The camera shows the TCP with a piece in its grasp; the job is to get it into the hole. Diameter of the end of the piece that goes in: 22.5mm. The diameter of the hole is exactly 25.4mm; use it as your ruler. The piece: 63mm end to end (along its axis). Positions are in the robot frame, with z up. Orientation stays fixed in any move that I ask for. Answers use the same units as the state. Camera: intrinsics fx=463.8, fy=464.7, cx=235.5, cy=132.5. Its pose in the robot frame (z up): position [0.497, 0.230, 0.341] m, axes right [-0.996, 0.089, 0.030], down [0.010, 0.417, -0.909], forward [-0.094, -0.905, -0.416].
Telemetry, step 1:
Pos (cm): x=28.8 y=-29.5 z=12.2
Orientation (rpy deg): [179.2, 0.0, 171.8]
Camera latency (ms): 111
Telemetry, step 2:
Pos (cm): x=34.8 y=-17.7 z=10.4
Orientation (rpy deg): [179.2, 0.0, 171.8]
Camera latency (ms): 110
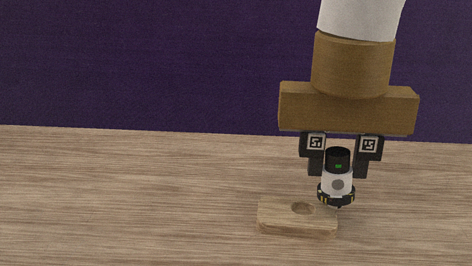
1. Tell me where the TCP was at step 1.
x=28.8 y=-29.5 z=12.2
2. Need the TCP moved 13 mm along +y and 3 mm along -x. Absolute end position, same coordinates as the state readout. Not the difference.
x=34.5 y=-16.4 z=10.4
